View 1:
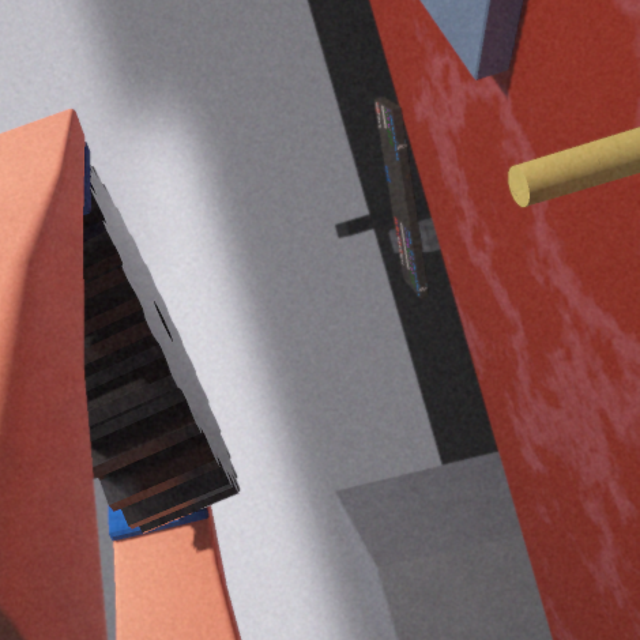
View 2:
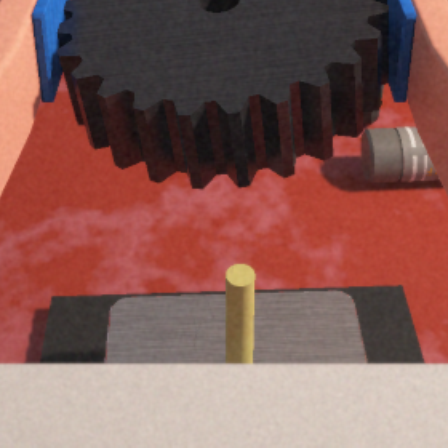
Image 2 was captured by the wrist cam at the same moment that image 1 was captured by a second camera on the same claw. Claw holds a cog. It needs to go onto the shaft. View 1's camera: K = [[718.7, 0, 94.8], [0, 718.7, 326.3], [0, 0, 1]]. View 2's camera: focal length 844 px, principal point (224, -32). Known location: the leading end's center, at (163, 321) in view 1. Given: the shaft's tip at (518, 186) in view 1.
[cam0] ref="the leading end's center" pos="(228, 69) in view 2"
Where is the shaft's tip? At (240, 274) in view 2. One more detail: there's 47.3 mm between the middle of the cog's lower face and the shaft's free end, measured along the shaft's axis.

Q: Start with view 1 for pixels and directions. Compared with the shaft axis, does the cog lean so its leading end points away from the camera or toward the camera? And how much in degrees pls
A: Away, 1°
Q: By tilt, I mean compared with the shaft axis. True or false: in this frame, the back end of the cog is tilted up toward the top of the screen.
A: False
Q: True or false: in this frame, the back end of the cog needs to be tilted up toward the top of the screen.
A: True
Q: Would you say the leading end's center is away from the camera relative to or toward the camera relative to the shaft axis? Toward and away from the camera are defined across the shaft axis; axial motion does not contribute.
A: Toward
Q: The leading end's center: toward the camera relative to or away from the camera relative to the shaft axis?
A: Toward
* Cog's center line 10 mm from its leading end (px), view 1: (97, 351)
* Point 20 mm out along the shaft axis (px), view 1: (357, 235)
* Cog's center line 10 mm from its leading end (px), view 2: (221, 17)
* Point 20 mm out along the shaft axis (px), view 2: (241, 191)
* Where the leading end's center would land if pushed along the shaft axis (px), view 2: (228, 288)
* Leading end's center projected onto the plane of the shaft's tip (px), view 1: (531, 212)
